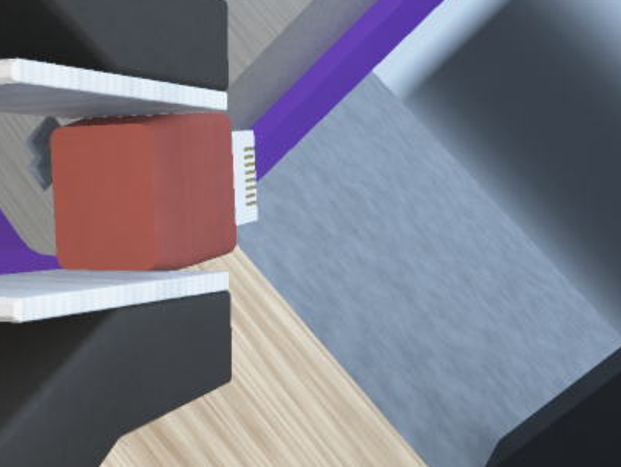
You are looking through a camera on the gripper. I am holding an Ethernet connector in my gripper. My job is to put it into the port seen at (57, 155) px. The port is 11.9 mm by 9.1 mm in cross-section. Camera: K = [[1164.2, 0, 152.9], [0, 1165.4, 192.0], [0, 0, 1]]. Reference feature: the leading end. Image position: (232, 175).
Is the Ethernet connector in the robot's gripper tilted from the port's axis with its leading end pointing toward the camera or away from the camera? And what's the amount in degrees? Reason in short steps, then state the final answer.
If it were straight, the Ethernet connector would be seen about 26° from end-on
It's seen about 22° from end-on
Its back end leans 26 - 22 = 4° toward the camera, so its leading end points away from the camera
So: Away, 4 deg

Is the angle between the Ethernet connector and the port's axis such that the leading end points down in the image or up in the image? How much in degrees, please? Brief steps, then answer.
Leading end at (232, 175)
30 mm back along its center line: (127, 193)
If it were straight, that would be at (109, 170)
The difference has a component of 22.6 px down in the image
At about 9.26 px/mm, that's 22.6 / 9.26 = 2.4 mm
Its back end leans asin(2.4 / 30) = 5° that way, so its leading end points up in the image
So: Up, 5 deg

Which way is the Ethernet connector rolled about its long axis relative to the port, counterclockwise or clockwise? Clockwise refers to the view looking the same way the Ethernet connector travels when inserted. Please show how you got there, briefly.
Across its leading end, its midline runs from (230, 131) to (234, 219)
Matched to the port, that would run from (204, 142) to (261, 208)
So it's rolled about 41° clockwise
So: Clockwise

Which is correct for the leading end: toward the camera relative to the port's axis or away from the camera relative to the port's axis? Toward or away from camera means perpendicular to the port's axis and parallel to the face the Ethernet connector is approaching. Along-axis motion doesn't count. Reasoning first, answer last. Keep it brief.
Leading end at (232, 175), port at (57, 155)
Gap along the axis ≈ 12.5 mm
Pushed straight in, it lands at (272, 177)
Its miss has a component of 215.0 px toward the camera
Scale that way ≈ 5.85 px/mm
Offset = 215.0 / 5.85 = 36.8 mm
So: Toward

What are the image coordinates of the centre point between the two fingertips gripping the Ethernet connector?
(147, 192)

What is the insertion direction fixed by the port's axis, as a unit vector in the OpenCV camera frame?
[0.50, 0.01, 0.86]

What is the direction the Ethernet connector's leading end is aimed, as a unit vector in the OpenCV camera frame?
[0.44, -0.08, 0.90]

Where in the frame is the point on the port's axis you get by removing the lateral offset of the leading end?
(8, 152)

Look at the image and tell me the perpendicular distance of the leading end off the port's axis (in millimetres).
36.8 mm
